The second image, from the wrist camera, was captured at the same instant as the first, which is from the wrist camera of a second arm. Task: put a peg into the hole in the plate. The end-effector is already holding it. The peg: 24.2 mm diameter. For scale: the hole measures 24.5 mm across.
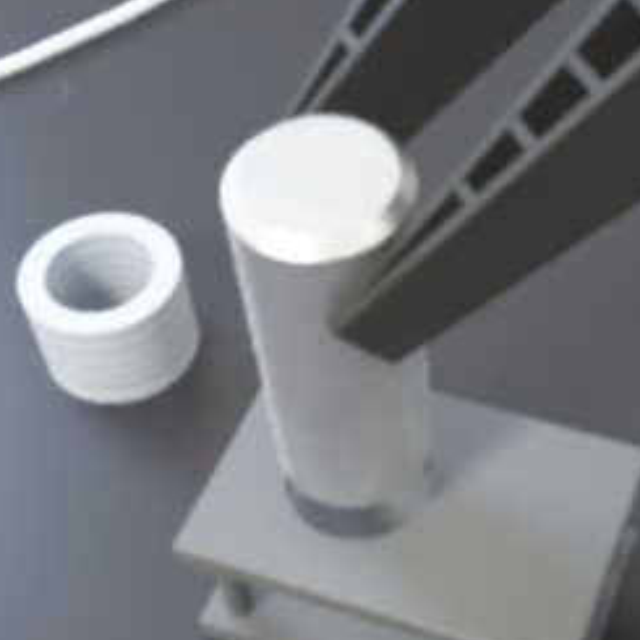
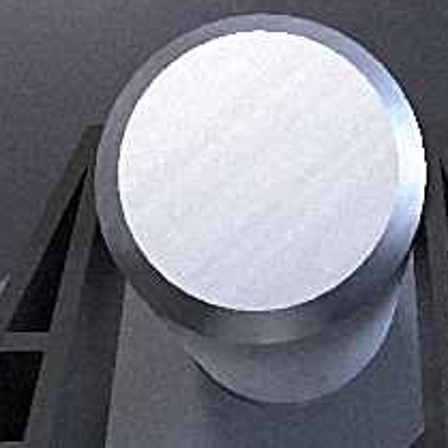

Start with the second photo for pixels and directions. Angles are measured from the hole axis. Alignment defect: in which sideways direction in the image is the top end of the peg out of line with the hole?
Left

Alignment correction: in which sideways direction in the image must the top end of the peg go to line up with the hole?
Right

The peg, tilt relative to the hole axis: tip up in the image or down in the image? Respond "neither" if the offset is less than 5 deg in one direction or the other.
neither

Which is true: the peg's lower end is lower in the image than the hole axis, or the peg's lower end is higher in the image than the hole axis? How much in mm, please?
0.0 mm

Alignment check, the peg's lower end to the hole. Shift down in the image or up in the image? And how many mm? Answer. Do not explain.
0.0 mm
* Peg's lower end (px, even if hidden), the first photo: (355, 449)
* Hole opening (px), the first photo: (359, 477)
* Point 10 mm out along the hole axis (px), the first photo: (354, 441)
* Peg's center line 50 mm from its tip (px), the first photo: (325, 232)
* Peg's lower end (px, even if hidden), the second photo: (285, 287)
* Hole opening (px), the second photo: (283, 294)
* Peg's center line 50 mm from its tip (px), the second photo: (265, 194)
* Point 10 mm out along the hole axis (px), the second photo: (284, 284)
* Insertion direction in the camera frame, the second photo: [-0.06, 0.38, 0.92]
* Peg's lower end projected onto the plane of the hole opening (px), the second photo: (284, 295)
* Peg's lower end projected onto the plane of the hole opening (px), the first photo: (359, 477)
